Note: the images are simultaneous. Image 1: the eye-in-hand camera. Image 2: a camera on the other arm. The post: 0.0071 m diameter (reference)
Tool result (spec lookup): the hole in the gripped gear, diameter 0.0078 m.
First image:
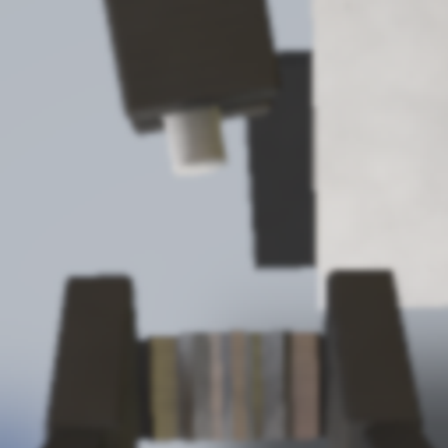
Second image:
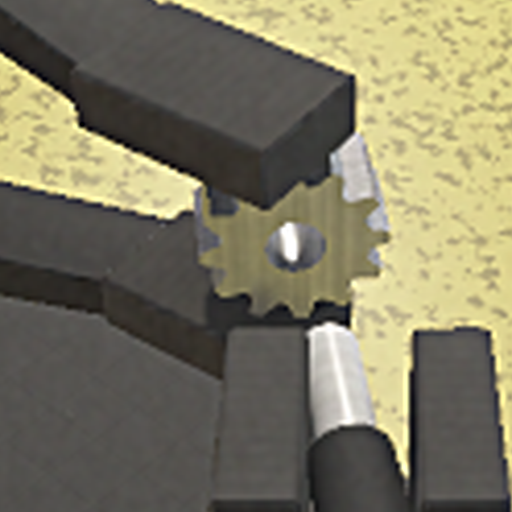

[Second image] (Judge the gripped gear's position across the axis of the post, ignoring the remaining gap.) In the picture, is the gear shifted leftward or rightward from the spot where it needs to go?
It's shifted leftward.

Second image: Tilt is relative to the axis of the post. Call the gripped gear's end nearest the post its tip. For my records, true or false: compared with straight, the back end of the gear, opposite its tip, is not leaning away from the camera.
True

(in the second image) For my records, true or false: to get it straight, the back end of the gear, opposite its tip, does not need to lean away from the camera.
False

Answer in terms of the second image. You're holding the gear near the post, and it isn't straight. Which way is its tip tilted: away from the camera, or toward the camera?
away
